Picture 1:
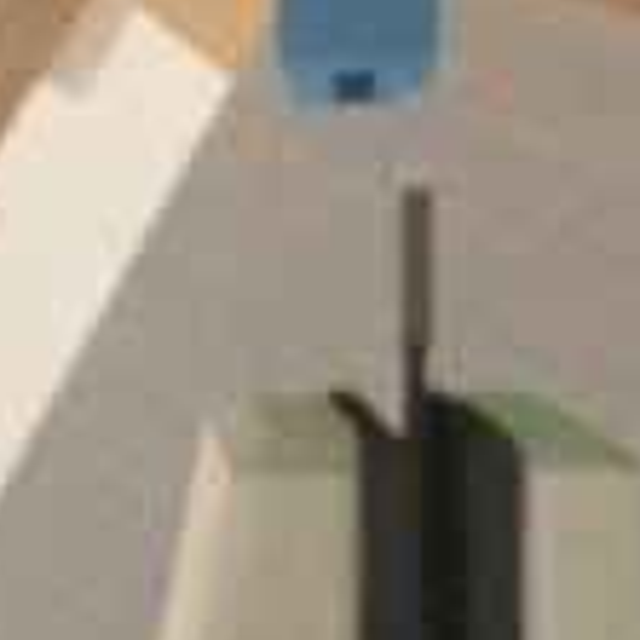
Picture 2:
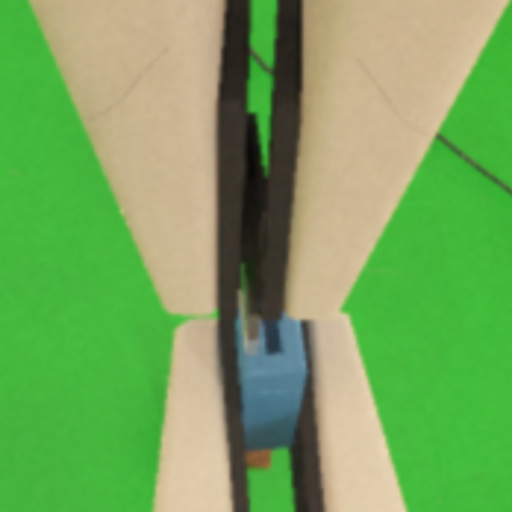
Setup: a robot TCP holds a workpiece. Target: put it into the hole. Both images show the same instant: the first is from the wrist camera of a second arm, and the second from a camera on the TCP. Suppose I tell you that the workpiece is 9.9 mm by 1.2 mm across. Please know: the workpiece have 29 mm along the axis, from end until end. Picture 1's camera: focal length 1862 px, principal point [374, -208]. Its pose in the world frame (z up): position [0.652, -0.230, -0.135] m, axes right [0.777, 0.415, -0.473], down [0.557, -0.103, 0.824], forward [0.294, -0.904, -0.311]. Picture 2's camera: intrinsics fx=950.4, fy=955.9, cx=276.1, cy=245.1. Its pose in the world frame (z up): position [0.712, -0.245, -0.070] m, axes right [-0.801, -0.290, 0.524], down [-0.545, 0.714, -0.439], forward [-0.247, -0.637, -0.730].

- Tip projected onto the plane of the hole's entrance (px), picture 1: [414, 87]
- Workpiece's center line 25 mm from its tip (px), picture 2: [257, 187]
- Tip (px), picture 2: [246, 312]

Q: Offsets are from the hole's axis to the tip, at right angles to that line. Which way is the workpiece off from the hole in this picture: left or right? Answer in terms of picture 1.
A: right

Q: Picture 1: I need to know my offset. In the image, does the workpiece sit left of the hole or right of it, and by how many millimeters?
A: Right of it, 3 mm
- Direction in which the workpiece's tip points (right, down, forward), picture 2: [-0.06, 0.48, 0.87]
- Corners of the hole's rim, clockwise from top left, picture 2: [255, 267], [271, 266], [282, 351], [266, 352]
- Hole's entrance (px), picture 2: [268, 308]
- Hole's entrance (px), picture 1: [356, 89]

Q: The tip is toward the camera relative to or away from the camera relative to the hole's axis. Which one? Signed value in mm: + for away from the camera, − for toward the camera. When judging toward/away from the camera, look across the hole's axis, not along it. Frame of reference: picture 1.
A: -1

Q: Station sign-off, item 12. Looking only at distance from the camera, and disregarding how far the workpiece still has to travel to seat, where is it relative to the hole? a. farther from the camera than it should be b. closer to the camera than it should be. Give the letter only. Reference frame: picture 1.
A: b
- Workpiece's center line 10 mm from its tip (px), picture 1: [415, 347]
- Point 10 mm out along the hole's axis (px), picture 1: [354, 324]
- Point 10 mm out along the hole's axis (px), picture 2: [273, 261]
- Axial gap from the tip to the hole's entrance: 1 mm
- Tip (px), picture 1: [414, 109]

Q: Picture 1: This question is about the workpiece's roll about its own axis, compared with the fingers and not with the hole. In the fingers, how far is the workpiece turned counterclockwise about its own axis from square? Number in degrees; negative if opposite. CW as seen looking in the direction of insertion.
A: 9

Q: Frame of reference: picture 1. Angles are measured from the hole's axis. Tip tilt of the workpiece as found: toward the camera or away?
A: As found, the tip is tilted 3° away from the camera.
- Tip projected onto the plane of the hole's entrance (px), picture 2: [246, 316]

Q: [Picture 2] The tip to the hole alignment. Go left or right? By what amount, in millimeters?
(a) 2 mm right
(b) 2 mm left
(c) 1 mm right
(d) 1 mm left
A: a

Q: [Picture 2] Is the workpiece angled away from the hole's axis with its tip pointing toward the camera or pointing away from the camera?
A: Away

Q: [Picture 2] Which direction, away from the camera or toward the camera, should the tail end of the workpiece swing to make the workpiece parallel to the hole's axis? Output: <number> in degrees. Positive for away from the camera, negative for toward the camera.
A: 3
